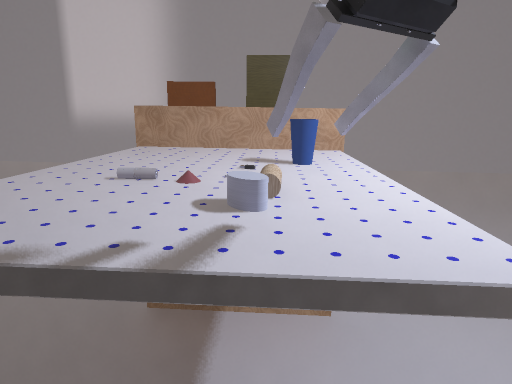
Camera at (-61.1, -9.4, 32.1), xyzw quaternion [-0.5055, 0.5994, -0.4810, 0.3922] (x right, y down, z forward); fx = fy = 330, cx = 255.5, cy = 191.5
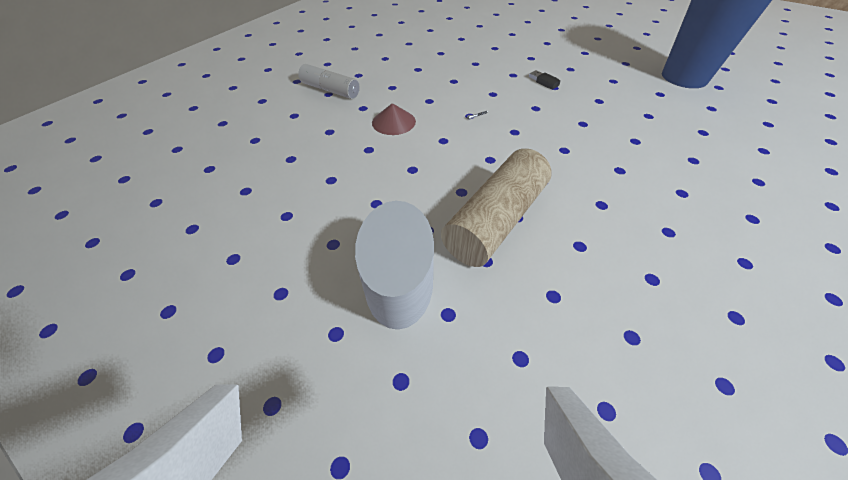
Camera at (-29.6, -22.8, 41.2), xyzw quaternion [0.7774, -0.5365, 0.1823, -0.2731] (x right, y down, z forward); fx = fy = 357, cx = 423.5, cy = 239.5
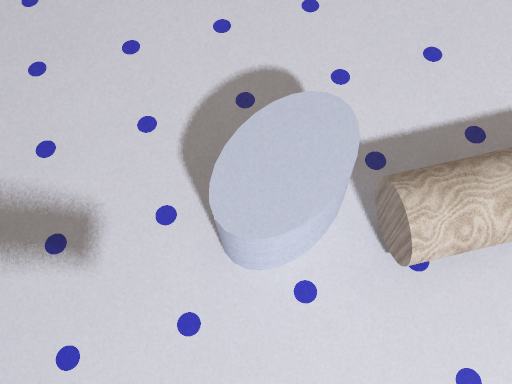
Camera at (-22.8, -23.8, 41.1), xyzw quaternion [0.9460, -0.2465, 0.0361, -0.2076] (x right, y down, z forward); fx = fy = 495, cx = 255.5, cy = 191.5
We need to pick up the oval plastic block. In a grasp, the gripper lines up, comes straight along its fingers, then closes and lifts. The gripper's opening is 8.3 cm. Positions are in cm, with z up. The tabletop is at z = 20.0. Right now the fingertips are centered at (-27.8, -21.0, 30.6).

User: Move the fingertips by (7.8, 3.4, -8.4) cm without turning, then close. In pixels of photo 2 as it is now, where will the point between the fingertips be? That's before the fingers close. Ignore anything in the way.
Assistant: (403, 294)

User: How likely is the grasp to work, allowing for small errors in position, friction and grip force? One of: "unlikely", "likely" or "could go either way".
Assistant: could go either way

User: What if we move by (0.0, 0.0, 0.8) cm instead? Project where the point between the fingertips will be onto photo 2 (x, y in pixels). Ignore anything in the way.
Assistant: (389, 406)
